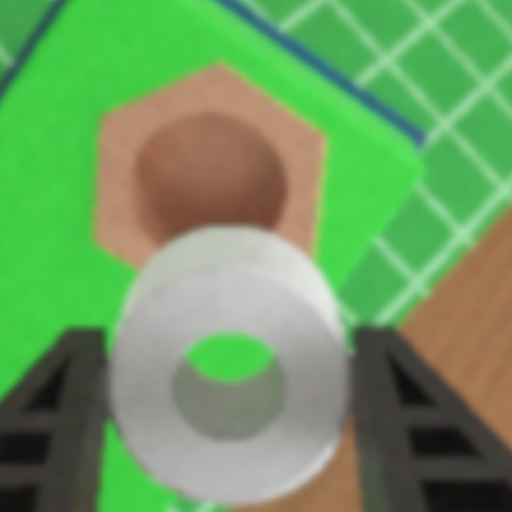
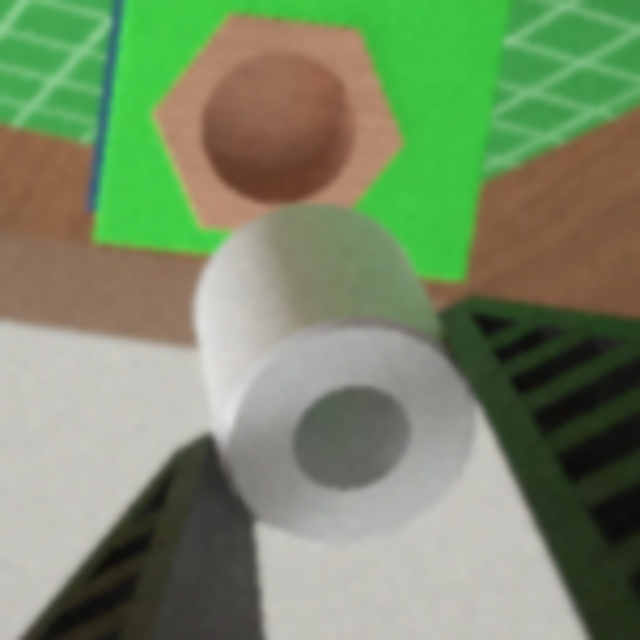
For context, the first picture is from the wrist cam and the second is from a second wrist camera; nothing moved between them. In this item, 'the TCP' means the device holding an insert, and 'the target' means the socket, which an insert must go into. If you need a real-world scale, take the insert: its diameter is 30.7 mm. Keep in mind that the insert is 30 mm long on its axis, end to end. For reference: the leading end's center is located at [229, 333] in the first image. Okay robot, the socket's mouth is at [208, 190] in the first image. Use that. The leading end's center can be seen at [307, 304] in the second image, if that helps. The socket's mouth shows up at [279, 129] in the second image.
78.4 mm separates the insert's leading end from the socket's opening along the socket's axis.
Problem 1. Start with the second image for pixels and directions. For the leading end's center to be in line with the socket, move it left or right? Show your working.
Leading end at [307, 304], socket at [279, 129]
Gap along the axis ≈ 78.4 mm
Pushed straight in, it lands at [261, 142]
Its miss has a component of 20.9 px left
Scale that way ≈ 5.1 px/mm
Offset = 20.9 / 5.1 = 4.1 mm
=> right
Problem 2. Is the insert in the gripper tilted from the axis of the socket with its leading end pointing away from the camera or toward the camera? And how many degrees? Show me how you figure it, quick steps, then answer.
If it were straight, the insert would be seen about 24° from end-on
It's seen about 32° from end-on
Its back end leans 32 - 24 = 8° away from the camera, so its leading end points toward the camera
=> 8° toward
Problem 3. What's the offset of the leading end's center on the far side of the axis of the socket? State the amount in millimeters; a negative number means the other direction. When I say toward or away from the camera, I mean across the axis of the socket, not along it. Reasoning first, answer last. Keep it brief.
The second image: leading end at [307, 304], socket at [279, 129]
The first image: leading end at [229, 333], socket at [208, 190]
Let g be the gap along the axis, d the offset away from the second image's camera, and s the offset to the right in the second image
s ≈ -4.1 mm
In the second image it looks 23.8 mm out along the axis: 0.29 g + 0.96 d + 0.03 s = 23.8
In the first image it looks 20.2 mm out along the axis: 0.27 g - 0.96 d - 0.11 s = 20.2
Solving: g = 78.0 mm, d = 1.4 mm
=> 1.4
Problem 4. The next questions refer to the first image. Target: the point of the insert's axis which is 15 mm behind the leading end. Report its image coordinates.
[229, 358]
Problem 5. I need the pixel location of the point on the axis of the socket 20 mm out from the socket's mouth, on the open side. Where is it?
[206, 219]
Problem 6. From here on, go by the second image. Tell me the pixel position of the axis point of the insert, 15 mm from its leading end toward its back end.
[327, 366]
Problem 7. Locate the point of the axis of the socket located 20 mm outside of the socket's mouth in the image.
[289, 159]
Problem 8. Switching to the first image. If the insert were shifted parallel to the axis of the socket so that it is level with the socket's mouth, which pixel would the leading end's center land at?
[230, 186]
